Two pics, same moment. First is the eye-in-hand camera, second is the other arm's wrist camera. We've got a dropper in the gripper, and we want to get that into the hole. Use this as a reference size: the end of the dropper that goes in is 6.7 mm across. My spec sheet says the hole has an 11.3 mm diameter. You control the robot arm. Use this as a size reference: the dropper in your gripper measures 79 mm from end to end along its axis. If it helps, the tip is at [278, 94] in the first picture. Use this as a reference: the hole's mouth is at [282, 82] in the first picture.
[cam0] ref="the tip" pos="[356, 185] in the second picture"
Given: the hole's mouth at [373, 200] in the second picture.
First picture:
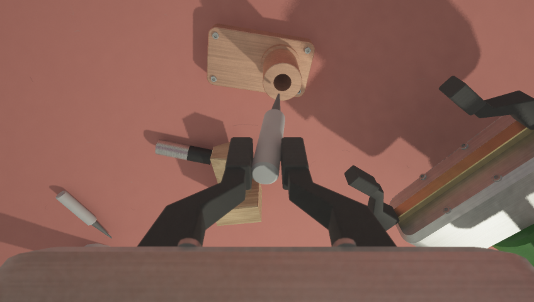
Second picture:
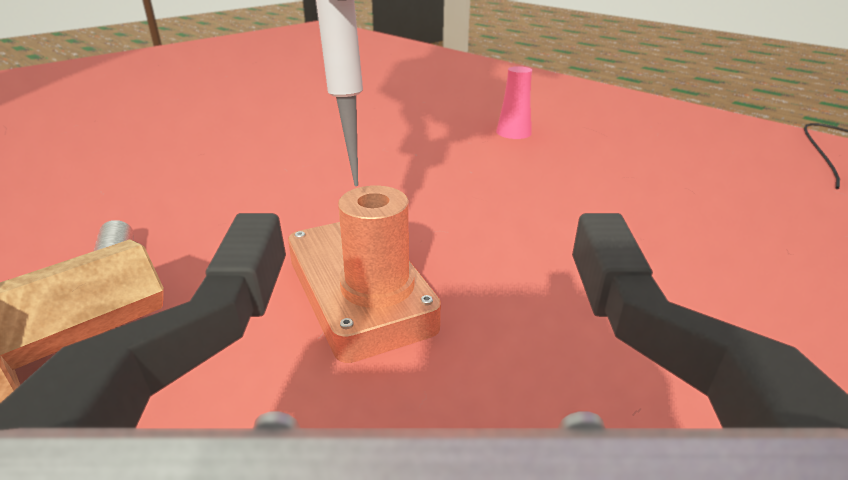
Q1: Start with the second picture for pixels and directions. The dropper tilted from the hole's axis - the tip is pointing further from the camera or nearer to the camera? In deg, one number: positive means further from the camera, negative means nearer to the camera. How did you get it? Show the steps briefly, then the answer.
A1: If it were straight, the dropper would be seen about 64° from end-on
It's seen about 69° from end-on
Its rear end leans 69 - 64 = 5° further from the camera, so its tip points nearer to the camera
So: -5

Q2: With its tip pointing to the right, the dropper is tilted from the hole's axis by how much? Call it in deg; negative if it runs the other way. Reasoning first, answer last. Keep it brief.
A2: Tip at [356, 185]
50 mm back along its center line: [338, 32]
If it were straight, that would be at [346, 34]
The difference has a component of 7.5 px to the left
At about 3.35 px/mm, that's 7.5 / 3.35 = 2.2 mm
Its rear end leans asin(2.2 / 50) = 3° that way, so its tip points to the right
So: 3
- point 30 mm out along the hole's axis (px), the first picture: [284, 103]
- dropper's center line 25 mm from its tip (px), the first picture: [275, 112]
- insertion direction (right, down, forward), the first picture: [0.00, -0.57, 0.82]
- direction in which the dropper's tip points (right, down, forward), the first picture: [0.11, -0.56, 0.82]
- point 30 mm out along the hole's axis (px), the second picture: [369, 118]
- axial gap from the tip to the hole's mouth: 6.3 mm
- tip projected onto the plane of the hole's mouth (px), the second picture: [357, 201]
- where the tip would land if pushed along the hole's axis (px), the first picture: [278, 90]
